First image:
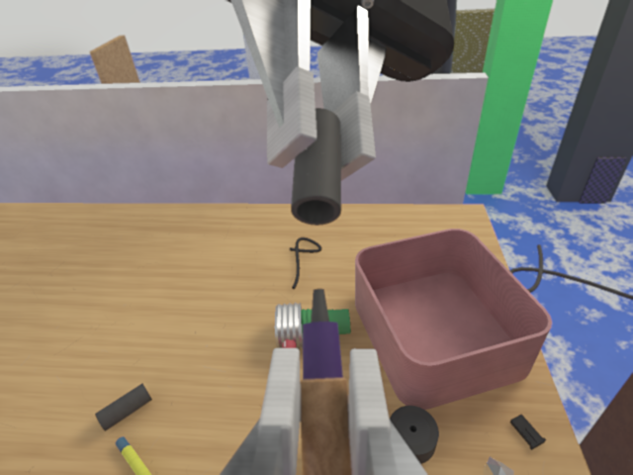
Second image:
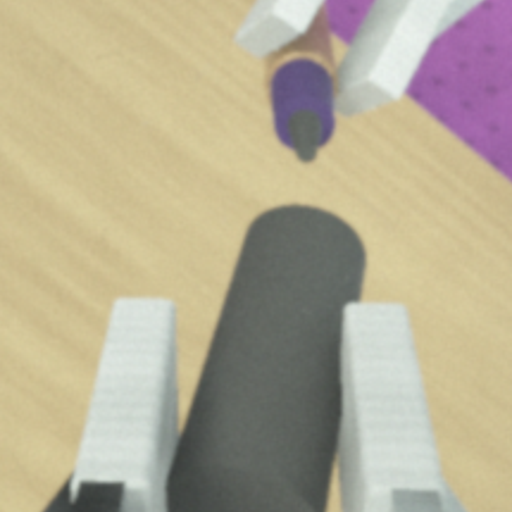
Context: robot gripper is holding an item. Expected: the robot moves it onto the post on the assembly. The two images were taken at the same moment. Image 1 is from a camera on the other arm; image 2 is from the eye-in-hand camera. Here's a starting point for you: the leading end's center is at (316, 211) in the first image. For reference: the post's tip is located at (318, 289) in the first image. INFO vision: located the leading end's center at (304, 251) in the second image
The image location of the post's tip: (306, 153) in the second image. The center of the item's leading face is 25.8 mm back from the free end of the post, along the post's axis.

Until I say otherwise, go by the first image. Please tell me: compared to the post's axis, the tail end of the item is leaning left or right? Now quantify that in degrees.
right, 4°
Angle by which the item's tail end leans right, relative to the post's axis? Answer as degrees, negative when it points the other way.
4
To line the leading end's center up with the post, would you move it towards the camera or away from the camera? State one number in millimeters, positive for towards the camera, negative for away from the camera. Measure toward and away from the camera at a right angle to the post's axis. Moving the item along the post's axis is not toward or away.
1.6
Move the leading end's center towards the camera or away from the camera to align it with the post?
towards
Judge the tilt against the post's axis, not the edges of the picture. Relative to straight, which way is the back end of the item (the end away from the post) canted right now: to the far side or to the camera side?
Far side
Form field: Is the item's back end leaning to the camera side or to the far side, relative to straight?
The back end leans 14° to the far side.
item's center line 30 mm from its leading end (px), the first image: (318, 144)
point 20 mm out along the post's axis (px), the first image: (315, 227)
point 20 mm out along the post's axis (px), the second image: (312, 221)
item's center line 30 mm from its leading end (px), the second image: (259, 439)
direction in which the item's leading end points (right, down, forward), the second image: [0.23, -0.51, 0.83]
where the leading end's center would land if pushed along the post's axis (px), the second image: (299, 159)
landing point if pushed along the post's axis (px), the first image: (319, 290)
